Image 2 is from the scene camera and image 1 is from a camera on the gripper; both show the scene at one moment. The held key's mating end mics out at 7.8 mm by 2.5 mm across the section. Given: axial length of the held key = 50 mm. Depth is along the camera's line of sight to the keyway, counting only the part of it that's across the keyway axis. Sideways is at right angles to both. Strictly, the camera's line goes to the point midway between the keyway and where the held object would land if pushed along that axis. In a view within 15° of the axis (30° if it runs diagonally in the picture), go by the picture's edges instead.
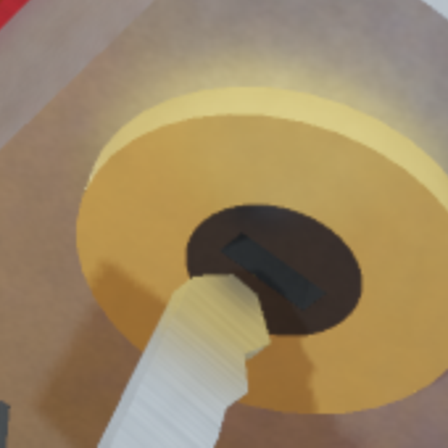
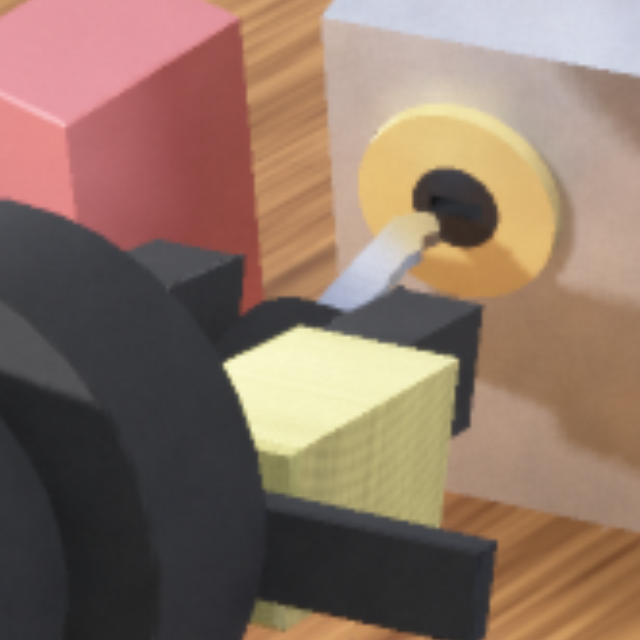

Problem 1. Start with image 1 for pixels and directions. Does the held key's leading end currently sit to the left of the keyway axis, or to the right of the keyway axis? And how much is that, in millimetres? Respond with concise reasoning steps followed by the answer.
Tip at [235, 292], keyway at [273, 271]
Gap along the axis ≈ 4.4 mm
Pushed straight in, it lands at [246, 251]
Its miss has a component of 31.0 px to the left
Scale that way ≈ 13.16 px/mm
Offset = 31.0 / 13.16 = 2.4 mm
=> left, 2.4 mm
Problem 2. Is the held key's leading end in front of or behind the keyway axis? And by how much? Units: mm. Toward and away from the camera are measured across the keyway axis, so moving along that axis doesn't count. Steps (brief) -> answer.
Image 1: tip at [235, 292], keyway at [273, 271]
Image 2: tip at [428, 220], keyway at [455, 208]
Let g be the gap along the axis, d the offset away from image 1's camera, and s the offset to the right in image 1
s ≈ -2.4 mm
In image 1 it looks 2.2 mm out along the axis: 0.72 g + 0.69 d + 0.01 s = 2.2
In image 2 it looks -2.4 mm across the axis (right is positive): 0.83 d + 0.55 s = -2.4
Solving: g = 4.3 mm, d = -1.3 mm
=> in front, 1.3 mm
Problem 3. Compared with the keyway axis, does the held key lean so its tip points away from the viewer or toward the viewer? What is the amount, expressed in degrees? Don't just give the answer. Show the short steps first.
If it were straight, the held key would be seen about 47° from end-on
It's seen about 44° from end-on
Its tail end leans 47 - 44 = 3° toward the viewer, so its tip points away from the viewer
=> away, 3°
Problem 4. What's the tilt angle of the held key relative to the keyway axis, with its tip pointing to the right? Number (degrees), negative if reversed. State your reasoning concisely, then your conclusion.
Tip at [235, 292]
10 mm back along its center line: [193, 383]
If it were straight, that would be at [207, 394]
The difference has a component of 16.3 px to the left
At about 14.24 px/mm, that's 16.3 / 14.24 = 1.1 mm
Its tail end leans asin(1.1 / 10) = 6° that way, so its tip points to the right
=> 6
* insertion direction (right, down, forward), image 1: [0.25, -0.53, 0.81]
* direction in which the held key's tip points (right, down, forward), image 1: [0.35, -0.45, 0.82]
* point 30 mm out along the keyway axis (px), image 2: [381, 321]
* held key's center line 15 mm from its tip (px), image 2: [379, 273]
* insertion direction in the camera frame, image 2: [0.34, -0.69, 0.64]
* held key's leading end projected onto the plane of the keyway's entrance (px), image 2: [438, 204]
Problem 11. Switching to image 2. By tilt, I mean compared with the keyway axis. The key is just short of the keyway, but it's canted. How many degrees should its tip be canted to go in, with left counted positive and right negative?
+6°
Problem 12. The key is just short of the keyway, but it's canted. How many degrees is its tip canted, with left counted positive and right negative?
-6°
